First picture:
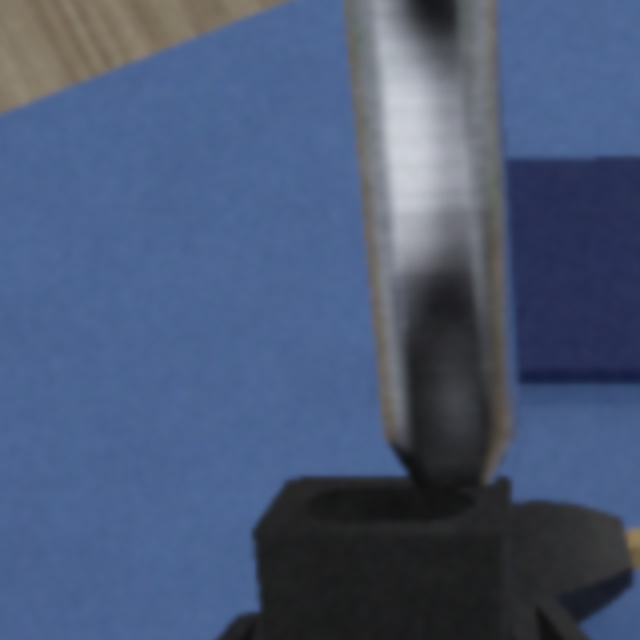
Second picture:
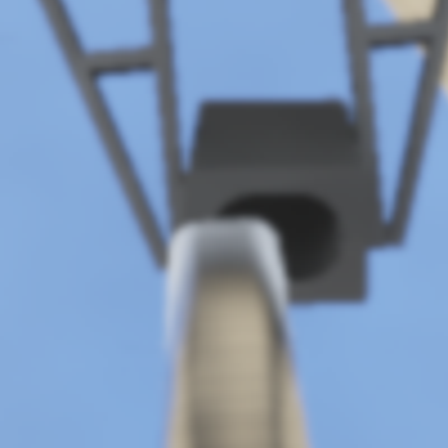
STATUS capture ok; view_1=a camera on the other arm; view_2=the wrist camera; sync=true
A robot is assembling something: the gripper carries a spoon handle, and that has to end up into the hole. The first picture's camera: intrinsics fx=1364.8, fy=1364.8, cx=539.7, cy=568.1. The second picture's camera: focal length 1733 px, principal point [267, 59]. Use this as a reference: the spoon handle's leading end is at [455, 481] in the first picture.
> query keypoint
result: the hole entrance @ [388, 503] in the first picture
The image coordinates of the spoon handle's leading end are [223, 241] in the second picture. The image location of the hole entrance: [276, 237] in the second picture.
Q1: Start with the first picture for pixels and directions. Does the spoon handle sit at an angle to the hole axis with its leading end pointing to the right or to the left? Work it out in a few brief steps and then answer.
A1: Leading end at [455, 481]
30 mm back along its center line: [425, 61]
If it were straight, that would be at [439, 60]
The difference has a component of 13.9 px to the left
At about 14.61 px/mm, that's 13.9 / 14.61 = 1.0 mm
Its rear end leans asin(1.0 / 30) = 2° that way, so its leading end points to the right
Final answer: right

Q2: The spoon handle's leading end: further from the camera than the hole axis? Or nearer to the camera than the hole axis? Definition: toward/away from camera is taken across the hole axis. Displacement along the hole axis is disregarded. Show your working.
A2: The first picture: leading end at [455, 481], hole at [388, 503]
The second picture: leading end at [223, 241], hole at [276, 237]
Let g be the gap along the axis, d the offset away from the first picture's camera, and s the offset to the right in the first picture
s ≈ 5.2 mm
In the first picture it looks 1.4 mm out along the axis: 0.95 g + 0.31 d - 0.01 s = 1.4
In the second picture it looks 0.2 mm out along the axis: 0.25 g + 0.96 d + 0.1 s = 0.2
Solving: g = 1.8 mm, d = -0.8 mm
Final answer: nearer
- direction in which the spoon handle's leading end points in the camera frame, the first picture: [0.05, 0.94, 0.33]
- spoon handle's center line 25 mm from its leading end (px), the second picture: [227, 324]
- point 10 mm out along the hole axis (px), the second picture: [277, 265]
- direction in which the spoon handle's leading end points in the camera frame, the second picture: [-0.04, -0.17, 0.98]
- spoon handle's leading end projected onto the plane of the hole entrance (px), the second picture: [223, 236]
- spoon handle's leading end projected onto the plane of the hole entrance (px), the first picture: [456, 503]

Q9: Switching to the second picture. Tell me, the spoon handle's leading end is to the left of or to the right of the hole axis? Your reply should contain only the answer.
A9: left

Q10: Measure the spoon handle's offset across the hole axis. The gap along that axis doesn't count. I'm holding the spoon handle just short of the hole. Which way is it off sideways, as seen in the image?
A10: Left.
